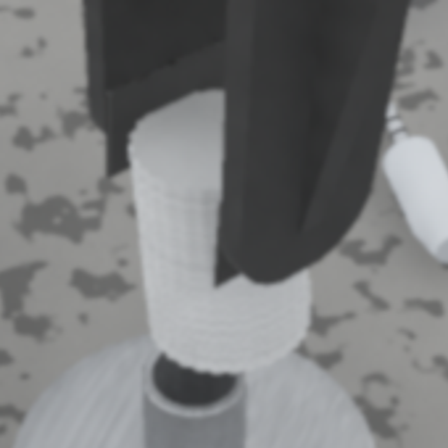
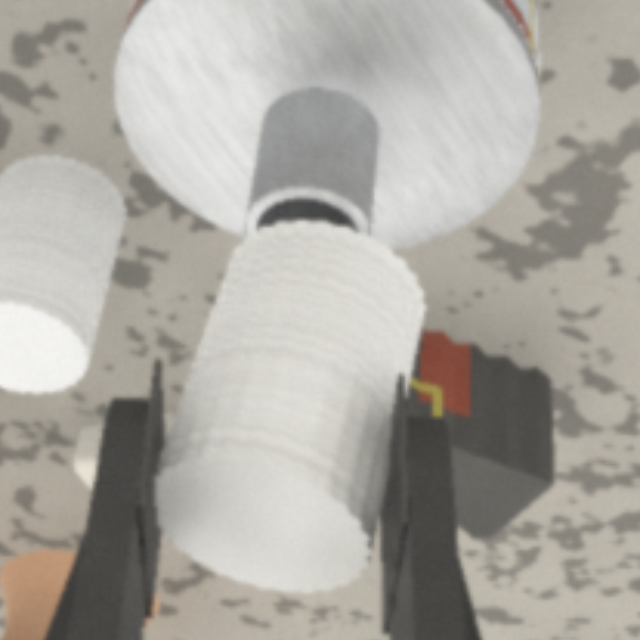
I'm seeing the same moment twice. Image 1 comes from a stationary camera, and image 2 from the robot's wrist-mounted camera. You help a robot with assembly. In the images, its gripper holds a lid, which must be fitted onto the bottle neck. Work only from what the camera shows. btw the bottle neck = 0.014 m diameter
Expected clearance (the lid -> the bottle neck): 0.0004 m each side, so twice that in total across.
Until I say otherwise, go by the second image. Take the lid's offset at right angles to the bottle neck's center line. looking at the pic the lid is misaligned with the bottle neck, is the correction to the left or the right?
to the left
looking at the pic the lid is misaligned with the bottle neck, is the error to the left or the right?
to the right
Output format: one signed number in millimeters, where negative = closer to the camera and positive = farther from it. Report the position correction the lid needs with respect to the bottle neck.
3.7
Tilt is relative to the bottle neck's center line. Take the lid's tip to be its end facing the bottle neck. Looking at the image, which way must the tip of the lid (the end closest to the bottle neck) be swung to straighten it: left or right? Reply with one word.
left
